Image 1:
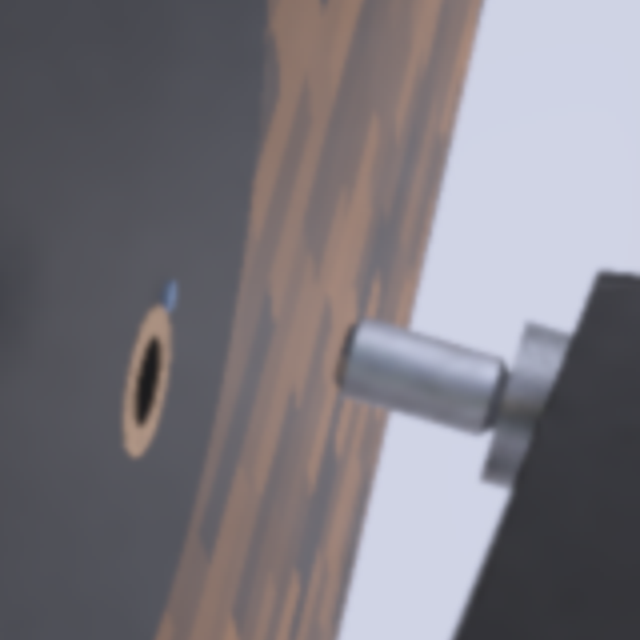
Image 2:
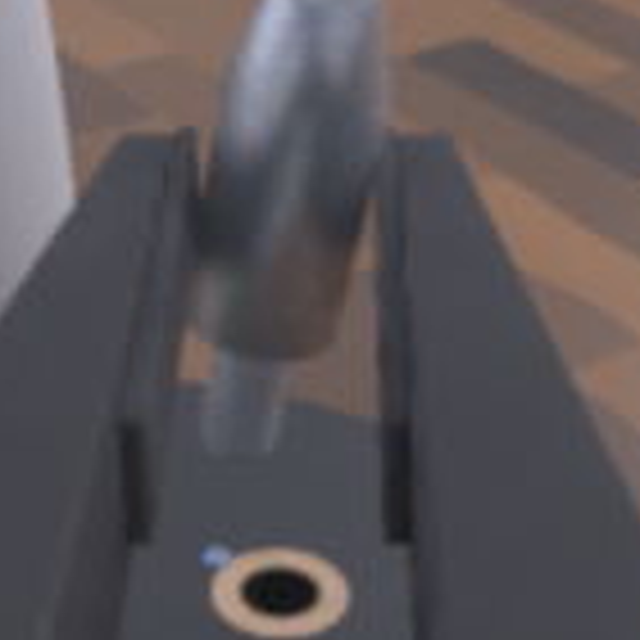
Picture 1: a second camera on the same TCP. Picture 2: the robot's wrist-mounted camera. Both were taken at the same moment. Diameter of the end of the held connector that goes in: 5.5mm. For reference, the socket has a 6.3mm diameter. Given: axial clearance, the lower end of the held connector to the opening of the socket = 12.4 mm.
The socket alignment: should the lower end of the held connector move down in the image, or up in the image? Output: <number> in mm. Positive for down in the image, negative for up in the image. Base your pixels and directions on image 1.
4

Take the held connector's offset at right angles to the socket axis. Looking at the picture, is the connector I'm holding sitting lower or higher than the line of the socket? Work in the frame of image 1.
higher
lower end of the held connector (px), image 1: [342, 353]
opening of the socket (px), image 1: [147, 381]
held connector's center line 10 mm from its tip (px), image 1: [488, 396]
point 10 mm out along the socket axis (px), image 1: [297, 407]
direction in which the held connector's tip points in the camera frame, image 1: [-0.95, -0.28, -0.09]
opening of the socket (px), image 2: [279, 592]
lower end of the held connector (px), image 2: [234, 445]
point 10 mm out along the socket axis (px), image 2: [286, 483]
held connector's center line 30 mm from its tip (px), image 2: [310, 74]
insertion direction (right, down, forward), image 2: [-0.07, 0.89, 0.46]
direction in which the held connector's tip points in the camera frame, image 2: [-0.19, 0.87, 0.46]
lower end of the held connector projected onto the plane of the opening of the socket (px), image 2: [228, 580]
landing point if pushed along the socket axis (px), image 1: [155, 320]

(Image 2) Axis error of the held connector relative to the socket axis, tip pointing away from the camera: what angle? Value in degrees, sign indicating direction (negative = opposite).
0

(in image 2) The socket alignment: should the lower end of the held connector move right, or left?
right

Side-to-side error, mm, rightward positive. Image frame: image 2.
-4 mm
